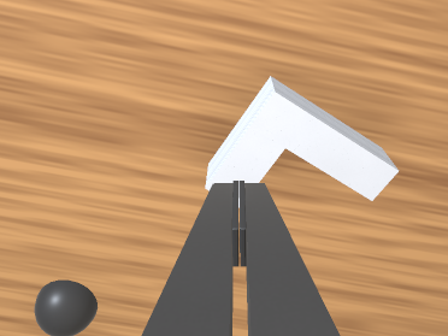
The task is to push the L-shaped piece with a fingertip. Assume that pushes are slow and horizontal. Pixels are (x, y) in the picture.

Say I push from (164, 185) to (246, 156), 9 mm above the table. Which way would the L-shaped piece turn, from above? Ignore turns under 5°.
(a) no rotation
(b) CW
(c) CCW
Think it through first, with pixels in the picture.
In the picture, it goes mostly right.
The center of mass is at (293, 144). Projected to the push's height, it's at (292, 140).
The push's line passes through the center of mass.
Pushing right, through the center of mass, slides it with almost no turn.
Answer: a
